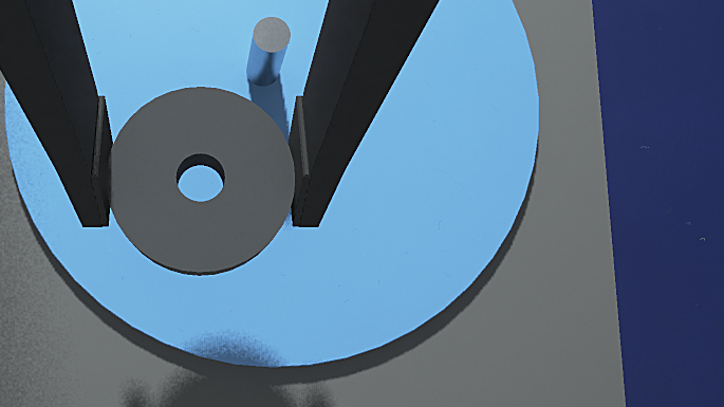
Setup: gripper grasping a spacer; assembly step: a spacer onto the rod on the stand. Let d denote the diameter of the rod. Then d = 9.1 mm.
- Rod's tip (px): (271, 34)
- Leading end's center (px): (200, 187)
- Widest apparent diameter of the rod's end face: 38 px
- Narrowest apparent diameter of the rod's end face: 35 px
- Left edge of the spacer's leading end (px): (114, 172)
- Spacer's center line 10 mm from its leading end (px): (200, 178)
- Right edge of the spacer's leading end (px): (287, 203)
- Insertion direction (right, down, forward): [0.00, 0.17, 0.99]
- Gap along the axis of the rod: 9.2 mm
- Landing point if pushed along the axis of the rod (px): (200, 195)
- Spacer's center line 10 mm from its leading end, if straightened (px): (200, 178)
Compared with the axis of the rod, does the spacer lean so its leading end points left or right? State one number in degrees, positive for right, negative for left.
0.1
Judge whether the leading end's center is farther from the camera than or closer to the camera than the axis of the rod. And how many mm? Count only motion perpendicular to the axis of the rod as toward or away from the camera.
Closer, 42.0 mm
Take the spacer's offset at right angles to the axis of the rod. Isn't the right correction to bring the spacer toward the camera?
No
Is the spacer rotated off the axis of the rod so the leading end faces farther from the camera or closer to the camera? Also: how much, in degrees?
0.0°
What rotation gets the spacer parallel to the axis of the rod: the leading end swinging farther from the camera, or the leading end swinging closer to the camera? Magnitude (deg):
0.0°
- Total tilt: 0.1°
